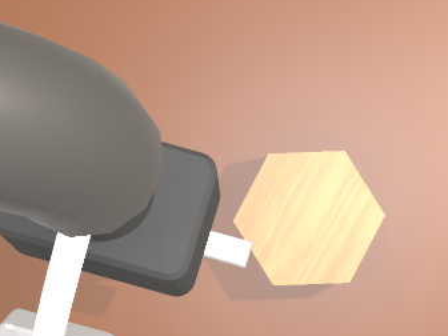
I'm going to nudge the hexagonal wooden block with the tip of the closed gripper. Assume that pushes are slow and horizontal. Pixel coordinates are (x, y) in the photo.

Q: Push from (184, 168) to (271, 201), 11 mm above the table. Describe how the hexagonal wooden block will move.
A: It slides along with almost no turn.
